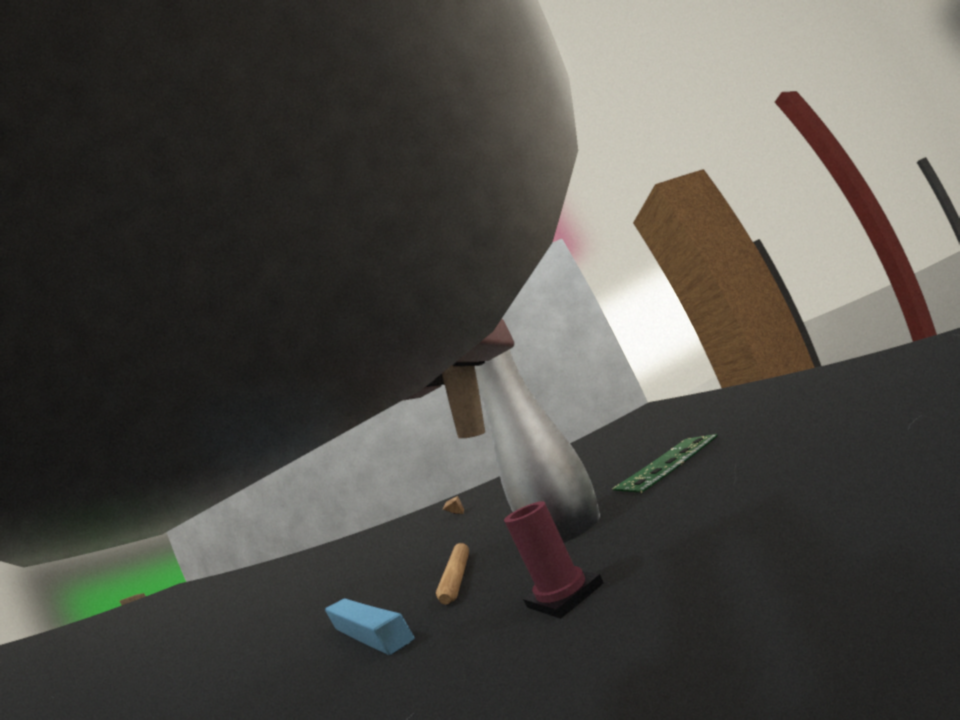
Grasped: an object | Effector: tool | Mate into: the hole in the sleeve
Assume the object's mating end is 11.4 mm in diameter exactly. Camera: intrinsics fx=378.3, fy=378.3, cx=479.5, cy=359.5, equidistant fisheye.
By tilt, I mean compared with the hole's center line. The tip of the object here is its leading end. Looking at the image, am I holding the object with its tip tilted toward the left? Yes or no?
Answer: Yes
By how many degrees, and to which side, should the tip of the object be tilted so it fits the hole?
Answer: 13° to the right
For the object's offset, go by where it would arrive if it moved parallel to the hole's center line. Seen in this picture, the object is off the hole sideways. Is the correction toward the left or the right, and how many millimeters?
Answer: Toward the right, 5.6 mm
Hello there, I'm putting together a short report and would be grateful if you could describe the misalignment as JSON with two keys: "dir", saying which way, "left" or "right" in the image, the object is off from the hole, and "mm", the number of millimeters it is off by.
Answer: {"dir": "left", "mm": 5.6}
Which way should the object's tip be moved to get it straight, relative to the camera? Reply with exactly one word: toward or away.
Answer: toward
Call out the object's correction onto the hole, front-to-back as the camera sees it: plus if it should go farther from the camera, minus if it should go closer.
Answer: +7.2 mm
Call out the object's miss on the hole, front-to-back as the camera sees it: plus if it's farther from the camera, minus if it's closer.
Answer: -7.2 mm
